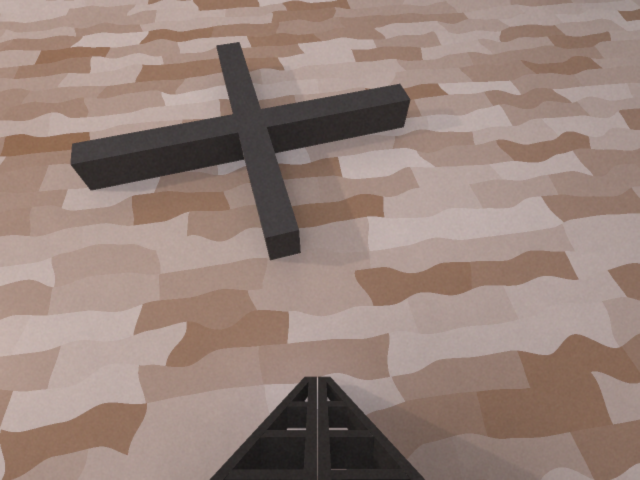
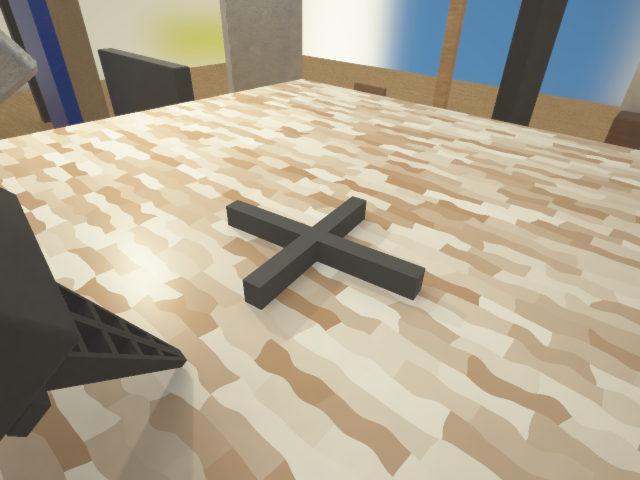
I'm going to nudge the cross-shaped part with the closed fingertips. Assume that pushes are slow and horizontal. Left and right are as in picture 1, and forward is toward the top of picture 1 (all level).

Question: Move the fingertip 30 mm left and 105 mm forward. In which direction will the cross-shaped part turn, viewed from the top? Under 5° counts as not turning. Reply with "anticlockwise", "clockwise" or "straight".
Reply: straight

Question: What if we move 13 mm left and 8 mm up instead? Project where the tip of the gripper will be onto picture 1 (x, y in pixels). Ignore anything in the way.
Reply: (280, 377)

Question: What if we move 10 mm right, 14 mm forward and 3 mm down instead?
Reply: (343, 346)
